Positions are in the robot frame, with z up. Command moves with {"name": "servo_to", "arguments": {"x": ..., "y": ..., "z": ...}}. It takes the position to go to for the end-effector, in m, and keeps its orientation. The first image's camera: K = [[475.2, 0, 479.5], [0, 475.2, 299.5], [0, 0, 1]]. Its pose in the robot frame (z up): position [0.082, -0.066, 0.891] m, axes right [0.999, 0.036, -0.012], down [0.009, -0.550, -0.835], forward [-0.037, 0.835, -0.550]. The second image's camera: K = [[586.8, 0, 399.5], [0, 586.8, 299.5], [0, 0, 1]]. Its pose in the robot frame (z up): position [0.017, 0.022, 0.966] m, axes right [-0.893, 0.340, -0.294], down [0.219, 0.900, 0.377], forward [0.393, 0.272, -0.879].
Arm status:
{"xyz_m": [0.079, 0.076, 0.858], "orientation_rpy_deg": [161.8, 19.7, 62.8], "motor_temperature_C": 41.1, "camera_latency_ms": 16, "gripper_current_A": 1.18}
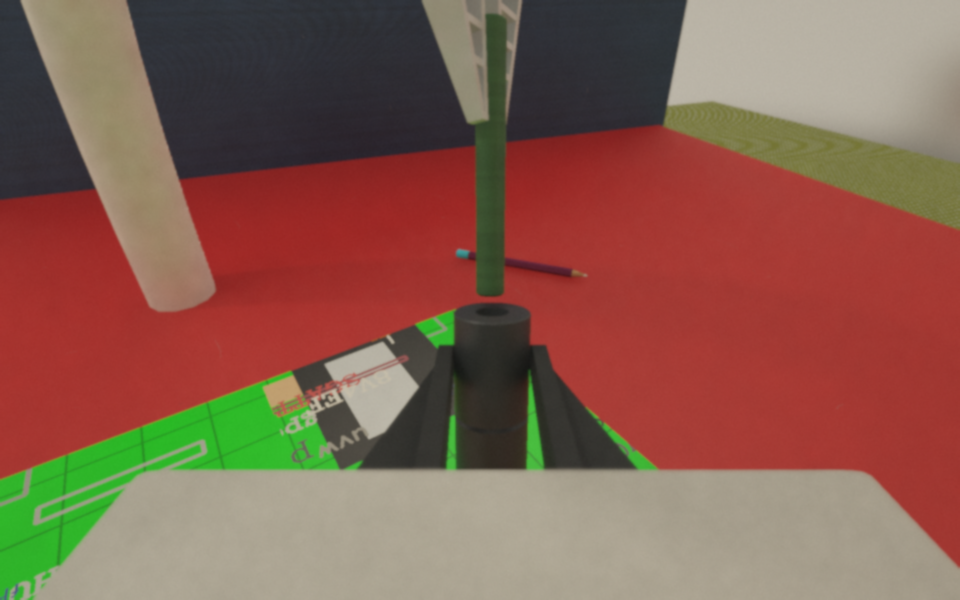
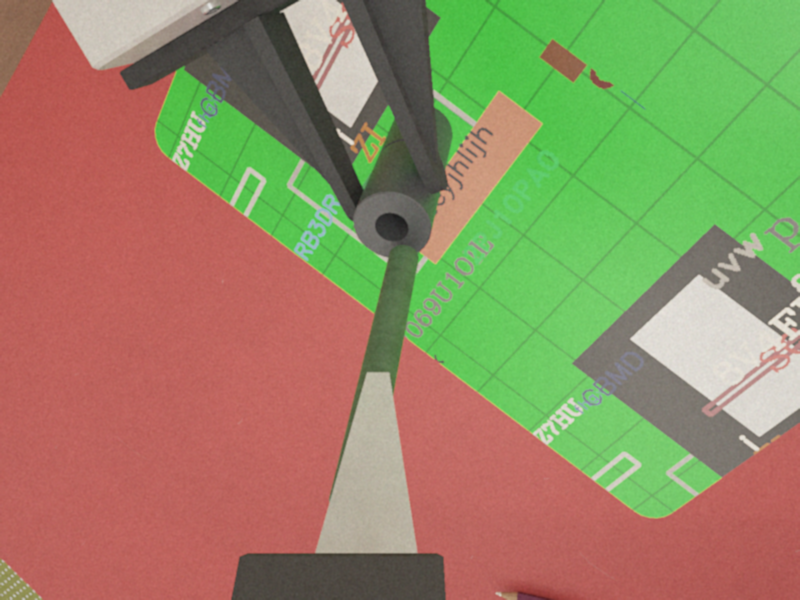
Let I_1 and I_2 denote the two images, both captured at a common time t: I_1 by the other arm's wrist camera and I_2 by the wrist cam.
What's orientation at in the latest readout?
[161.8, 19.7, 62.8]

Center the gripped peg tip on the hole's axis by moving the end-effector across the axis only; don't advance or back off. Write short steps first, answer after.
Now at [0.079, 0.076, 0.858]
Move by [0.001, -0.008, 0.003]
x: 0.079 + 0.001 = 0.080
y: 0.076 - 0.008 = 0.068
z: 0.858 + 0.003 = 0.861
Final answer: {"name": "servo_to", "arguments": {"x": 0.080, "y": 0.068, "z": 0.861}}
